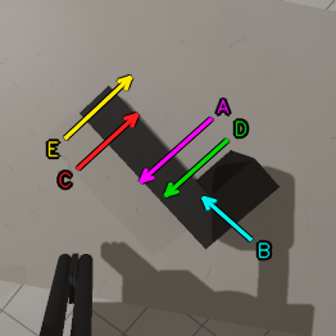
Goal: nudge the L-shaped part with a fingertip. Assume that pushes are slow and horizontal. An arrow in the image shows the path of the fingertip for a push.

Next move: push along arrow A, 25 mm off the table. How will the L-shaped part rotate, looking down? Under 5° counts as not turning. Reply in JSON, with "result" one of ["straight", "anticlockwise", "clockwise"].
{"result": "anticlockwise"}
